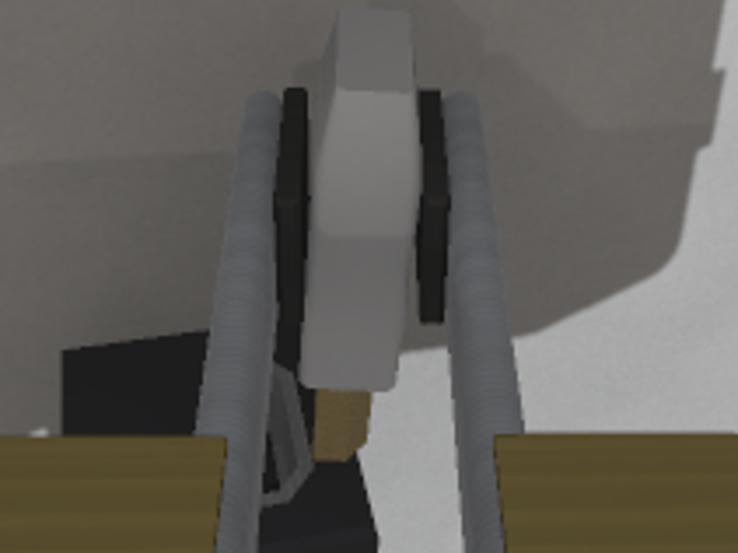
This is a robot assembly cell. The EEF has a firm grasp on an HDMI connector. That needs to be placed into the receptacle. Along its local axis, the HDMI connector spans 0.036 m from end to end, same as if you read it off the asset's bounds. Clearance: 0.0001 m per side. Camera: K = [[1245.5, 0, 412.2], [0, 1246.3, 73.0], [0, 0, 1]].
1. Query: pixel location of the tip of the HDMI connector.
(341, 398)
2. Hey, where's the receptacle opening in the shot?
(261, 425)
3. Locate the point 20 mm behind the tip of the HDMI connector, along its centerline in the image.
(358, 219)
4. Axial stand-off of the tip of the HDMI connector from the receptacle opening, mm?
1 mm
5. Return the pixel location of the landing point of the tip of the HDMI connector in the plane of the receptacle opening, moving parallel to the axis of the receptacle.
(341, 408)
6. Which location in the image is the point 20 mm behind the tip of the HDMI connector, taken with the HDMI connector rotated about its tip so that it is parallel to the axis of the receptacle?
(342, 217)
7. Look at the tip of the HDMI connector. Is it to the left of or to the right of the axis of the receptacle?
right
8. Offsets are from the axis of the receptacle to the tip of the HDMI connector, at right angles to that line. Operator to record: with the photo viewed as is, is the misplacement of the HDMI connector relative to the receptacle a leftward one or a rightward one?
Rightward
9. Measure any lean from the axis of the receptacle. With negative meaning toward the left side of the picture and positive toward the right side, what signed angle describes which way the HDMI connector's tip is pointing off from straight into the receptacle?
-3.4°
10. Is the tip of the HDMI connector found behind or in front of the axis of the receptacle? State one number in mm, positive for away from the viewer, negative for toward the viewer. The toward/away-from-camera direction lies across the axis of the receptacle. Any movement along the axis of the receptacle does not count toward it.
2
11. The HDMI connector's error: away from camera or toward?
Away from the camera.
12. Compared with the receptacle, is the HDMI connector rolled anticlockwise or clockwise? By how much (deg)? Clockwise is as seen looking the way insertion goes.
11.8° clockwise
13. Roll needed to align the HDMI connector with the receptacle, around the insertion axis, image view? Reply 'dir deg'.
ccw 11.8
